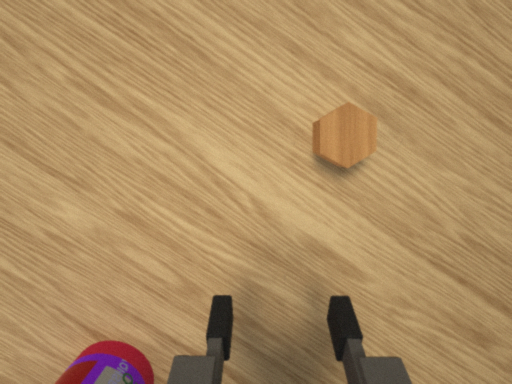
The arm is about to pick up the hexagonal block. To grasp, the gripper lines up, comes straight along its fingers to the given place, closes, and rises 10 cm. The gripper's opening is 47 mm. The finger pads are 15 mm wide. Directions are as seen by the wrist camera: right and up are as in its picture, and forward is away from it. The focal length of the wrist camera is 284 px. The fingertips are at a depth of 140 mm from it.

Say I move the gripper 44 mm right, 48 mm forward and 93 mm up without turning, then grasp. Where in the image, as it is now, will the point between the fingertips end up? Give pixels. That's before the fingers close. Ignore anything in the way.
[340, 138]

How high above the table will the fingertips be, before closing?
14 mm

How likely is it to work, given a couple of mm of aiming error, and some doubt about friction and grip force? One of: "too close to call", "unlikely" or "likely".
likely

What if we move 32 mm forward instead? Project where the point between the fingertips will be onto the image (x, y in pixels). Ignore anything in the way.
[275, 285]

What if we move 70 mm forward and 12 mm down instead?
[272, 285]

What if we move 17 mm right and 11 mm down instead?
[314, 329]

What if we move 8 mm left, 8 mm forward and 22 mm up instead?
[263, 258]
